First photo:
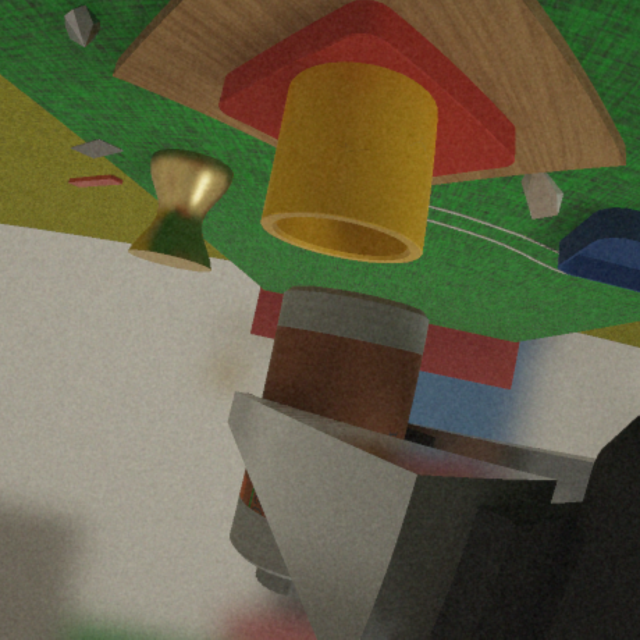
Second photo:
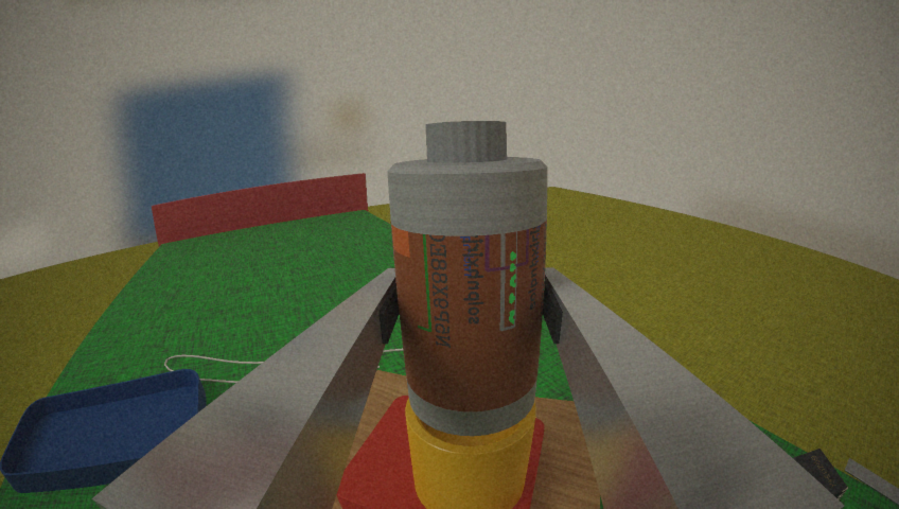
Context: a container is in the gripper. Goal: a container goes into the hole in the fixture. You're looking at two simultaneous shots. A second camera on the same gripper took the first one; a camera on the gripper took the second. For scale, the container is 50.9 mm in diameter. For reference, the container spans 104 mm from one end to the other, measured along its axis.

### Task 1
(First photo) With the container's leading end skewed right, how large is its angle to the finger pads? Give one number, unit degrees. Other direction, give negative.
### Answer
-1
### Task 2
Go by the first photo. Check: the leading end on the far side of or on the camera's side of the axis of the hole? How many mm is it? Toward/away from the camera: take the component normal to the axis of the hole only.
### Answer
camera's side, 19.0 mm
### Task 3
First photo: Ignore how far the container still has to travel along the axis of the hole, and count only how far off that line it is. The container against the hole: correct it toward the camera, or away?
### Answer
away
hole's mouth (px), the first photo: (340, 240)
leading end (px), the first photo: (357, 301)
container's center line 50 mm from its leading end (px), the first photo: (326, 444)
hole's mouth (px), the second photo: (470, 405)
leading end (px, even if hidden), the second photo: (472, 395)
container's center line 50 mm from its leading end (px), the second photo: (470, 282)
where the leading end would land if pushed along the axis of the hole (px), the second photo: (471, 436)
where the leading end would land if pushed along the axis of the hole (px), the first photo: (370, 233)
